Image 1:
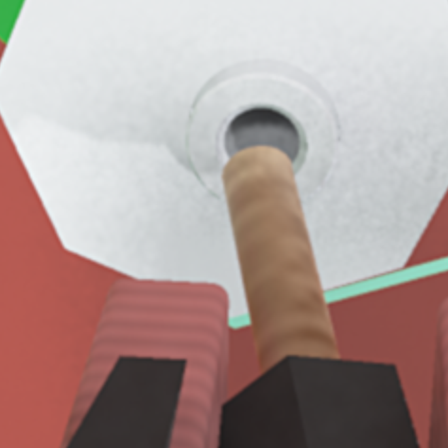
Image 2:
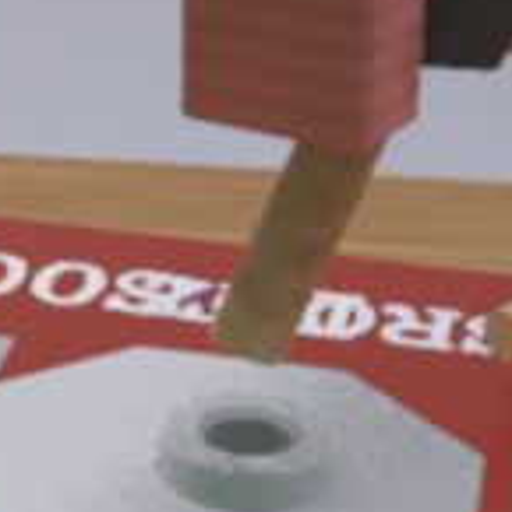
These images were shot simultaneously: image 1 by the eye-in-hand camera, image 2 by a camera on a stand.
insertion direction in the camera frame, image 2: [0.02, 0.88, 0.47]
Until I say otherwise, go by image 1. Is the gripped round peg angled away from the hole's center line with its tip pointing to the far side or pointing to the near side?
near side
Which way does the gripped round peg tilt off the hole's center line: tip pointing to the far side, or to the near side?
near side
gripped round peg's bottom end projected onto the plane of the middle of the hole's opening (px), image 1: [262, 137]
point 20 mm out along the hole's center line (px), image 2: [262, 228]
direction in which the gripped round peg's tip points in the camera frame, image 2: [-0.32, 0.84, 0.44]
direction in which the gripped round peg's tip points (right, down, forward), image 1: [-0.11, -0.65, 0.75]
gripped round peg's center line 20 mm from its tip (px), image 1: [289, 320]
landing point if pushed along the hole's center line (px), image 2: [239, 427]
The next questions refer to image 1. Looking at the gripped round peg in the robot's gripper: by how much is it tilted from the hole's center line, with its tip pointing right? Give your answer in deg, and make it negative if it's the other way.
-14
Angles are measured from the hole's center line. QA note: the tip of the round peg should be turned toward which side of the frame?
Right
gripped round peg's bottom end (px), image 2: [245, 345]
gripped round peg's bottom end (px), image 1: [257, 173]
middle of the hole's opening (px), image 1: [261, 145]
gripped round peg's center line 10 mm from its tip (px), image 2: [290, 248]
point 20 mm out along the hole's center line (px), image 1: [247, 238]
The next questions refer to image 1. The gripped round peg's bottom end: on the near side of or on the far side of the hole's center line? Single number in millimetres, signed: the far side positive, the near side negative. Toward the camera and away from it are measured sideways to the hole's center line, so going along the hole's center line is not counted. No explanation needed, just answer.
-0.9
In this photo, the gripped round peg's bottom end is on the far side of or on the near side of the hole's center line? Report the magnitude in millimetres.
0.9 mm to the near side
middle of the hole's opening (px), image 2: [247, 430]
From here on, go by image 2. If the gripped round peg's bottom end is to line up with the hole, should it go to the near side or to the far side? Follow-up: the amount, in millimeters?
0.5 mm to the near side
